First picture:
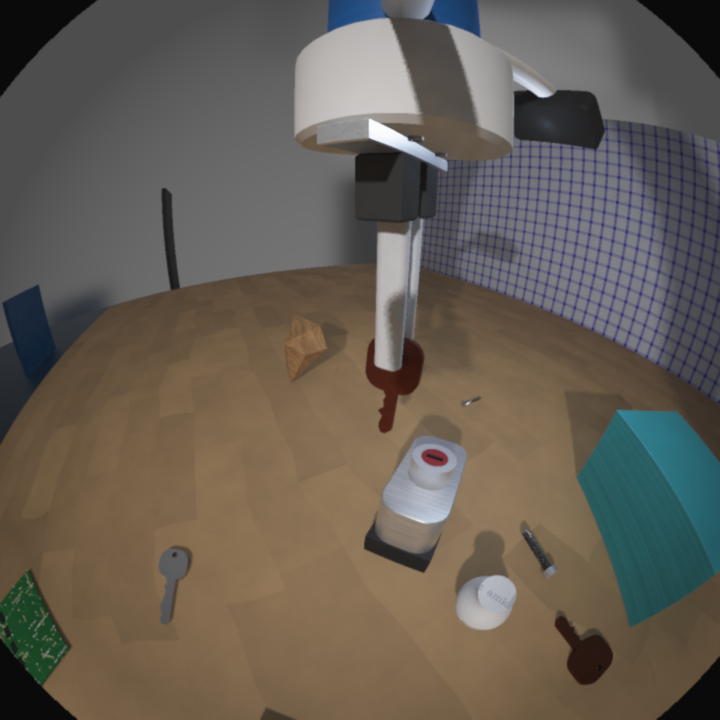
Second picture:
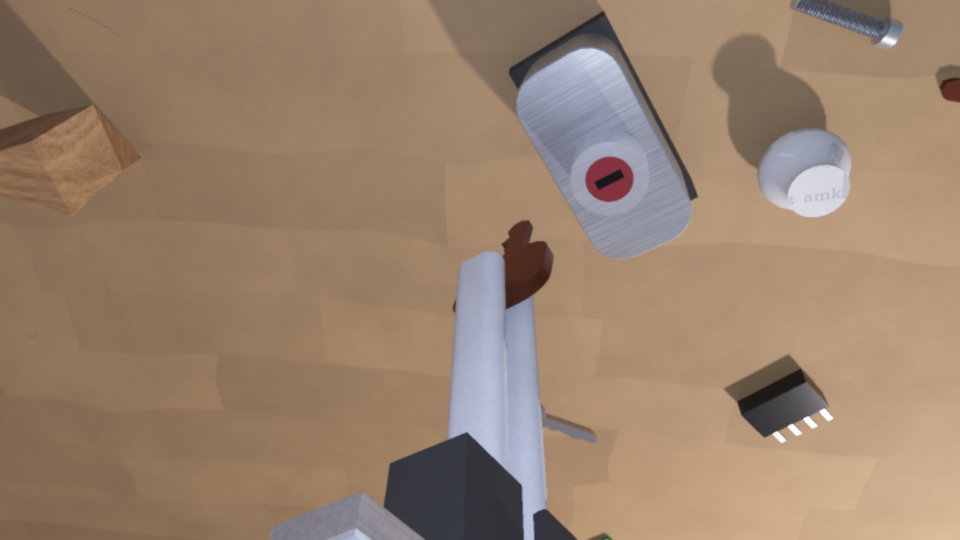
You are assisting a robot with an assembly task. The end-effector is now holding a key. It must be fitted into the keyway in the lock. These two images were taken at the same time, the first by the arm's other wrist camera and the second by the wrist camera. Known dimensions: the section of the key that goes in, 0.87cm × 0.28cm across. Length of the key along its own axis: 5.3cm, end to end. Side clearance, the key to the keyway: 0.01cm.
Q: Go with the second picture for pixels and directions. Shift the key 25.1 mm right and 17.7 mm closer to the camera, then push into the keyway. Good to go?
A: Yes. It's already straight, so go ahead.
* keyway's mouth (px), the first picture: (434, 457)
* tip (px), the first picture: (383, 431)
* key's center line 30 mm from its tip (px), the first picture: (391, 381)
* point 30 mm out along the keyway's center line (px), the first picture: (448, 408)
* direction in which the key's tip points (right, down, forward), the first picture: [-0.11, 0.92, 0.37]
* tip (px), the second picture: (520, 226)
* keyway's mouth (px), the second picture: (609, 179)
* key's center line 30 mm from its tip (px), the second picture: (507, 267)
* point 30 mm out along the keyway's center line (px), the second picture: (609, 216)
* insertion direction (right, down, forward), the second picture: [0.17, -0.45, 0.88]
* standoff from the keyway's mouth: 4.7 mm
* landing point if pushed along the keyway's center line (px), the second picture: (522, 220)
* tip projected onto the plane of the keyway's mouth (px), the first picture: (382, 438)
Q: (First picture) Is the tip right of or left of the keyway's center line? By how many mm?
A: left, 29.8 mm
